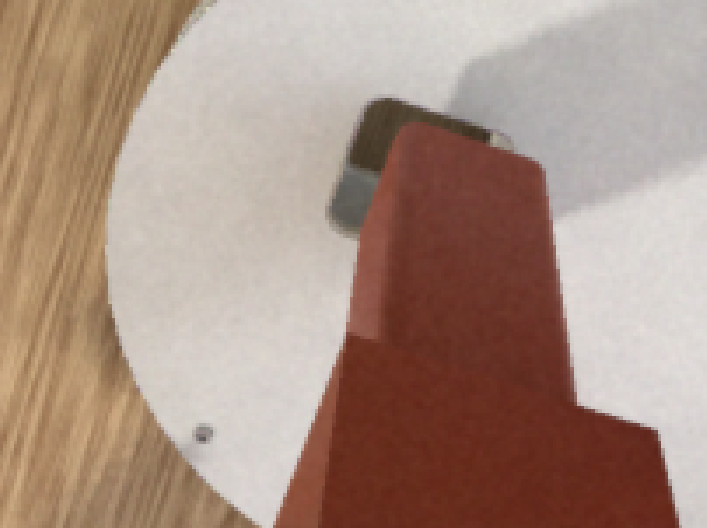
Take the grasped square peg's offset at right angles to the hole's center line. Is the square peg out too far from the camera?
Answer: No
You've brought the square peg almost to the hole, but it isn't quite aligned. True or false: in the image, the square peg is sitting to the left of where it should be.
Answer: False
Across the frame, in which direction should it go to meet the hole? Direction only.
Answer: left
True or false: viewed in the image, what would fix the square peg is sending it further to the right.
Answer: False
